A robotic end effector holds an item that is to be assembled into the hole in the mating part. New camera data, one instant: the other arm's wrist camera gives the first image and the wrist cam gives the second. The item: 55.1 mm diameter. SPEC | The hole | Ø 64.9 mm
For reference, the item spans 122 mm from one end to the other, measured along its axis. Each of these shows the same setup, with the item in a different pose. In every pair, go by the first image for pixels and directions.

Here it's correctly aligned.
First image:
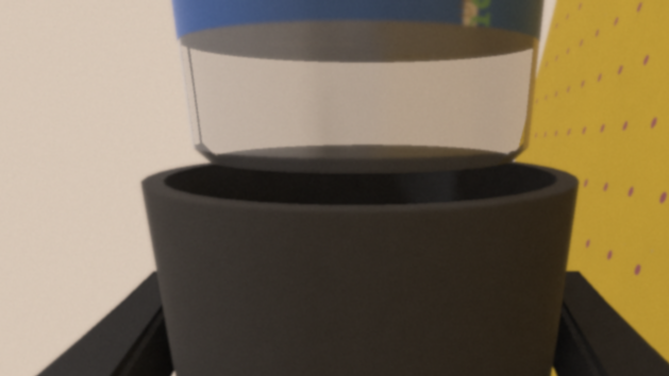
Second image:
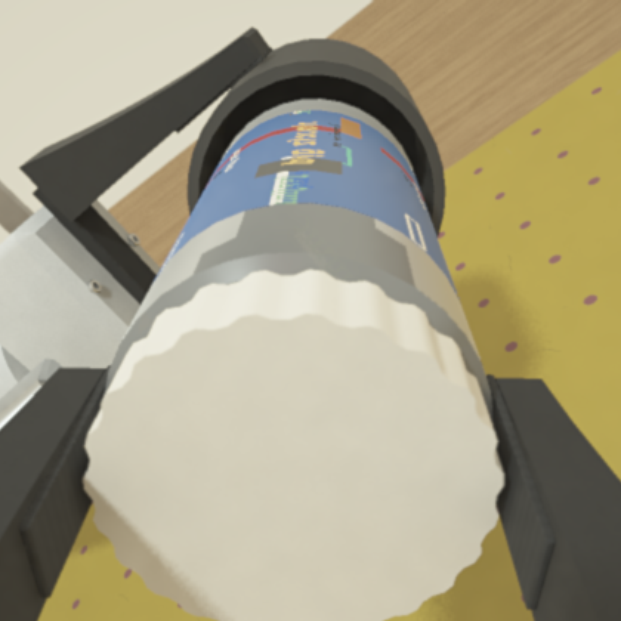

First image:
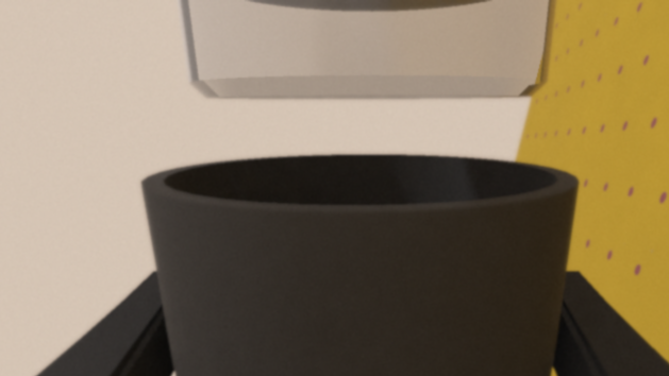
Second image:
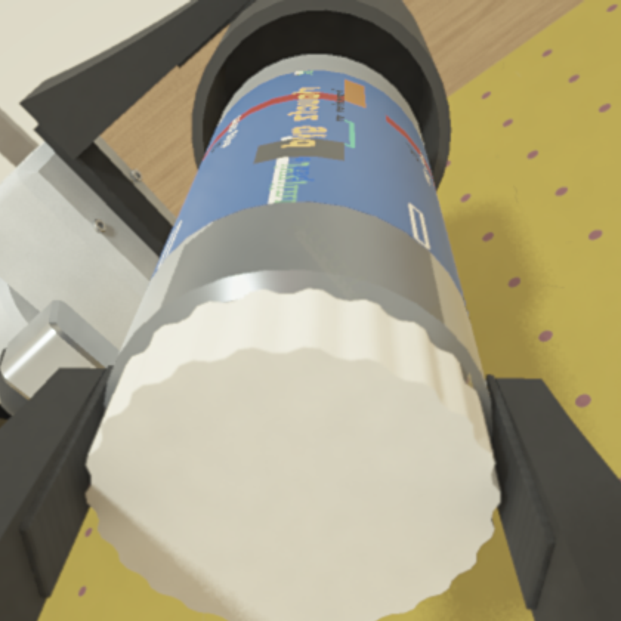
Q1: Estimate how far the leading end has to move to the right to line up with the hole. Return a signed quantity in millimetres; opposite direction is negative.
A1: -1
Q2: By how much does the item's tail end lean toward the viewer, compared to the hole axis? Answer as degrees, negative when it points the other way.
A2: 0
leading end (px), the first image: [369, 97]
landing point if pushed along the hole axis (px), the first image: [370, 172]

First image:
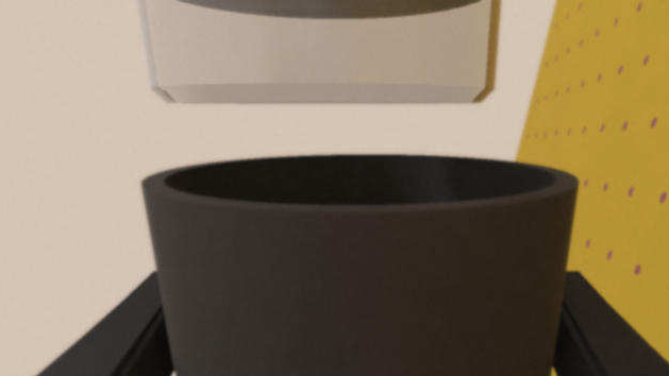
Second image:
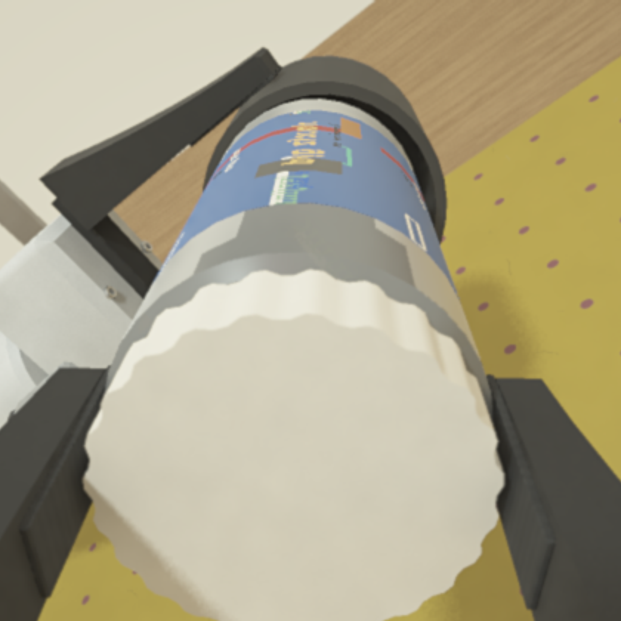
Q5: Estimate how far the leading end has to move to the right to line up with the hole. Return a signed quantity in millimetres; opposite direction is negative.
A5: 6
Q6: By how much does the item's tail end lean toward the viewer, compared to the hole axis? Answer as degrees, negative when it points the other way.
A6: 0
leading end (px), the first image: [328, 103]
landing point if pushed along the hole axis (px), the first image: [331, 170]

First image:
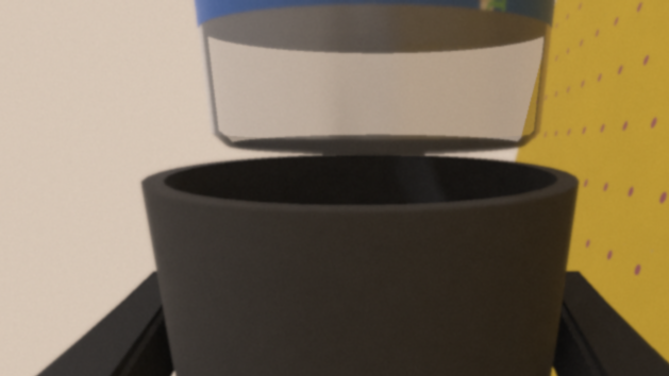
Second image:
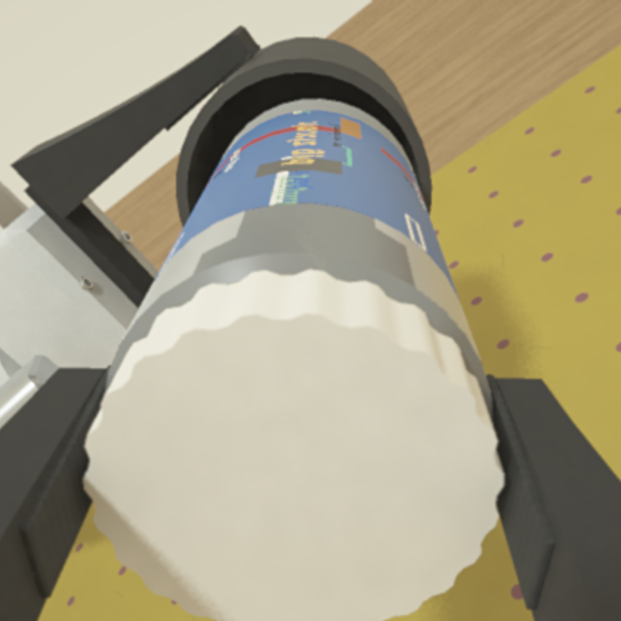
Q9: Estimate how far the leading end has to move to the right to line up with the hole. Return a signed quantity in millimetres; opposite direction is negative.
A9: -2
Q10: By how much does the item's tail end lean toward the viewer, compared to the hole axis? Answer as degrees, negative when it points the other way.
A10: 0
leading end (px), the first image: [376, 141]
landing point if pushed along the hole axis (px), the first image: [376, 169]

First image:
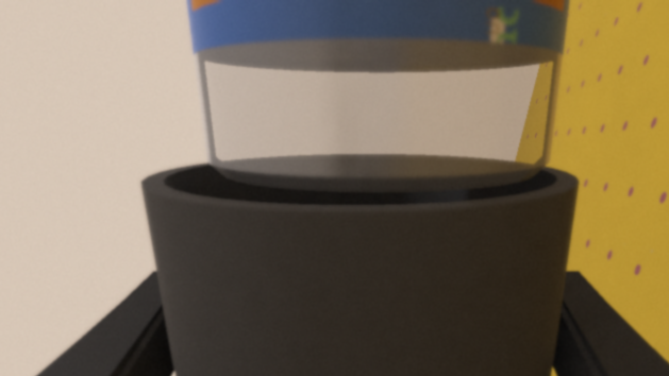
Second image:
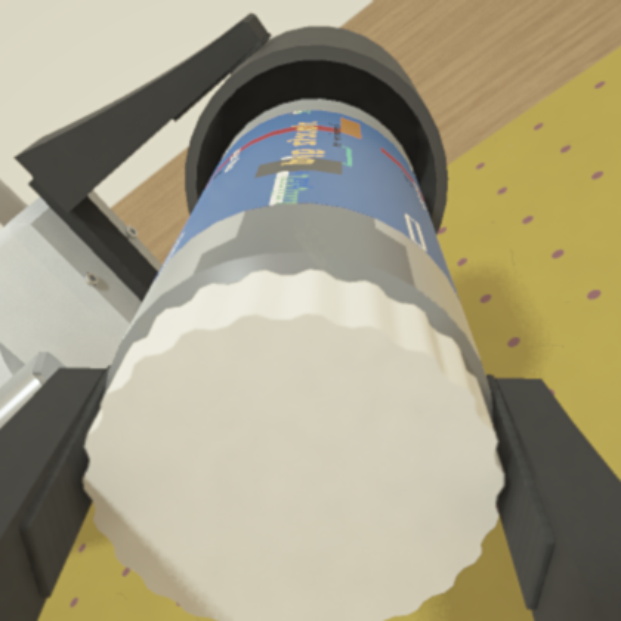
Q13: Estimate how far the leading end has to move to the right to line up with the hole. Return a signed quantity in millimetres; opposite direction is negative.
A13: -3
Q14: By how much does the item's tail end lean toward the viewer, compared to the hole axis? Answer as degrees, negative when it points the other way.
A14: 0
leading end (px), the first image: [379, 168]
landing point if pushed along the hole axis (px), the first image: [379, 173]
